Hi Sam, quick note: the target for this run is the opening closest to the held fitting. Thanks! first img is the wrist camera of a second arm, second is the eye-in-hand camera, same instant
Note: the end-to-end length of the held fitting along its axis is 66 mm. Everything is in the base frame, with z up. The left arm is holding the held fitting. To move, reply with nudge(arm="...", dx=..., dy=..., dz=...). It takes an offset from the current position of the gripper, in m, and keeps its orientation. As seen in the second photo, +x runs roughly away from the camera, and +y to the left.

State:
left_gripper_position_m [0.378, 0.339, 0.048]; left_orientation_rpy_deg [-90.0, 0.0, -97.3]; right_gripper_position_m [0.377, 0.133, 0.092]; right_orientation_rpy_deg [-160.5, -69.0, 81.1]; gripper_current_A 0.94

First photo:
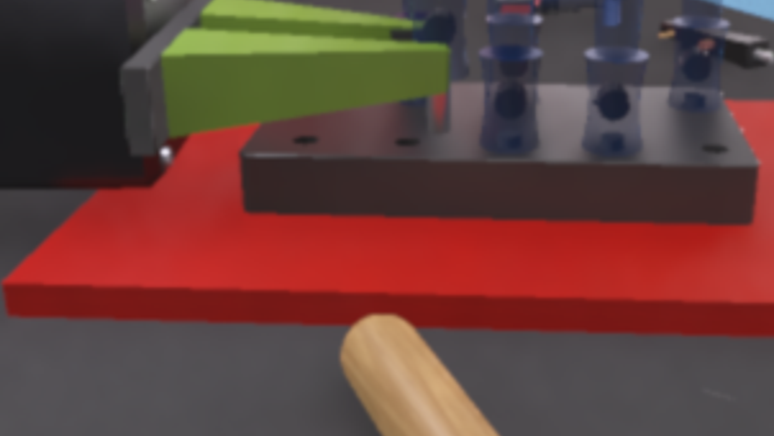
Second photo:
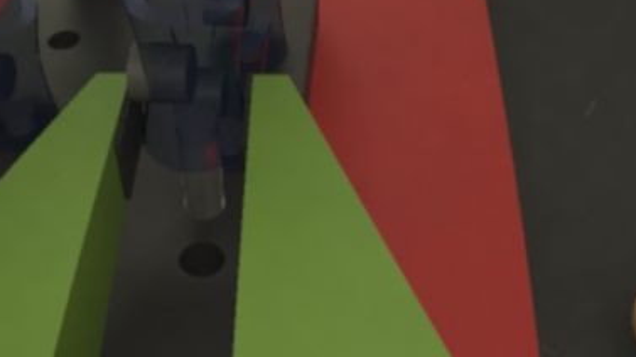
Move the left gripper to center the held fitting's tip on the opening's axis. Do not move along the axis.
nudge(arm="left", dx=-0.008, dy=0.001, dz=0.000)
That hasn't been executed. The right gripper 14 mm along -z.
nudge(arm="right", dx=0.000, dy=0.000, dz=-0.014)
